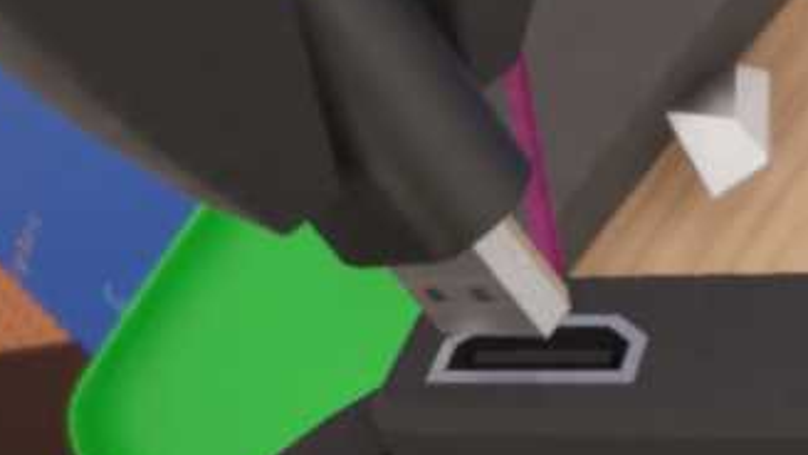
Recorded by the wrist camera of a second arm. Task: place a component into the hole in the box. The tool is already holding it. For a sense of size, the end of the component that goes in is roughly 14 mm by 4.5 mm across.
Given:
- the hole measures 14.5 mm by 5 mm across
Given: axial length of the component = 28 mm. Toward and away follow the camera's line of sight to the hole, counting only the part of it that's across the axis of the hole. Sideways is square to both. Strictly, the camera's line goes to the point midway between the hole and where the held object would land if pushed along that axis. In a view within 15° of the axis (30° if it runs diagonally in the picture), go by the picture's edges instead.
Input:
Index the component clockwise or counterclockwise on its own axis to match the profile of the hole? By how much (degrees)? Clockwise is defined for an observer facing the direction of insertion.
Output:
Counterclockwise, 25°
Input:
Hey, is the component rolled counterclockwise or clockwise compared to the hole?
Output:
Clockwise
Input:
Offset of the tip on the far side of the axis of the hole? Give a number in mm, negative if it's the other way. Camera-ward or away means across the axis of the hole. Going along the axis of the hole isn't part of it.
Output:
-1.6
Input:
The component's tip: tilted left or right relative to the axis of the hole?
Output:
Right
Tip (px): (511, 314)
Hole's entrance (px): (539, 348)
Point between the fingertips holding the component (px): (357, 138)
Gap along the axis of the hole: 4.9 mm
